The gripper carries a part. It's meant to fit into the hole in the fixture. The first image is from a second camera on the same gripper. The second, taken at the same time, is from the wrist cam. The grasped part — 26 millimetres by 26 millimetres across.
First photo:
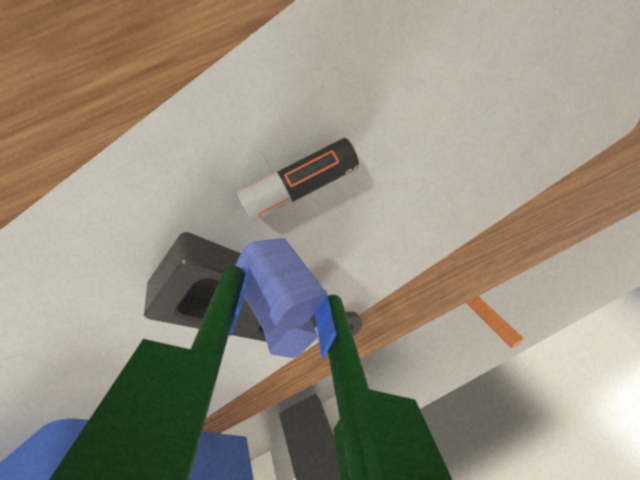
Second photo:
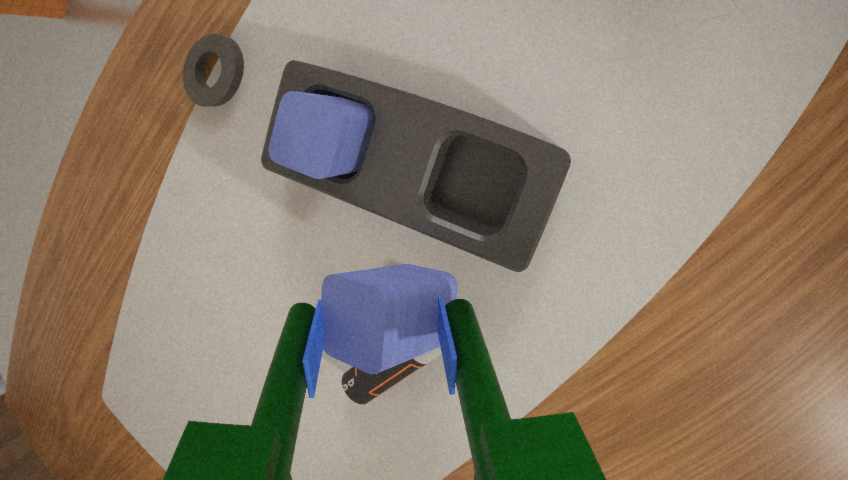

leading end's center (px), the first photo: (259, 257)
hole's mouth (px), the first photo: (212, 303)
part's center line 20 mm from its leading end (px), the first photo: (279, 287)
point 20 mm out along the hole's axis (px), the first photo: (215, 331)
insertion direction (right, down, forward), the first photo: [-0.35, -0.58, 0.74]
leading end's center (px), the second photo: (424, 303)
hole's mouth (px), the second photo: (471, 186)
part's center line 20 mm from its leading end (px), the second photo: (387, 313)
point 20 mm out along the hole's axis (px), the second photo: (460, 193)
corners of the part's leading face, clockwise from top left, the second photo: (398, 261), (459, 274), (451, 348), (393, 329)
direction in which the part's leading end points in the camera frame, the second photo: [0.59, -0.05, 0.81]
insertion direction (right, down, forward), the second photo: [0.27, -0.23, 0.93]
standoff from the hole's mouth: 7.9 mm
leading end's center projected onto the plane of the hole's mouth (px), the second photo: (429, 296)
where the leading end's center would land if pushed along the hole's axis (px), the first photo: (256, 248)
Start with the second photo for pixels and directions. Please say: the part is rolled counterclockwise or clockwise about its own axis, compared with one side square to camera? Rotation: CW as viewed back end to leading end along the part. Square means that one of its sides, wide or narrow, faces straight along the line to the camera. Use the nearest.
clockwise
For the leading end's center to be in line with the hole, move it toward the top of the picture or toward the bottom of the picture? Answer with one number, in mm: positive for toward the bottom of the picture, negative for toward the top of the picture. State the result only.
-41.1
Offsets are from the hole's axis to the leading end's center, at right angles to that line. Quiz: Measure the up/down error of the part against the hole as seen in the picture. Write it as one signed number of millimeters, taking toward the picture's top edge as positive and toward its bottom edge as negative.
-41.1 mm
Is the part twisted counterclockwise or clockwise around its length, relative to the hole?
counterclockwise
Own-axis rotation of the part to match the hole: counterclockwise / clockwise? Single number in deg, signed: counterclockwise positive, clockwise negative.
-18
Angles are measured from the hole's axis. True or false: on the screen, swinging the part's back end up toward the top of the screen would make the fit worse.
True
